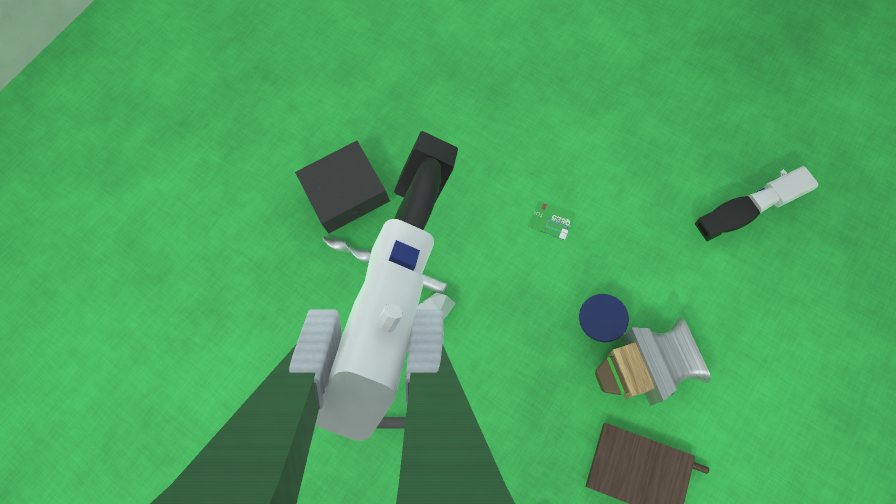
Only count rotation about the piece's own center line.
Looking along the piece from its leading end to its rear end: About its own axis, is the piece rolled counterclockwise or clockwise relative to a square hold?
counterclockwise
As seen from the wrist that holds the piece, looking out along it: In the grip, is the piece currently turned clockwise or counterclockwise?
clockwise
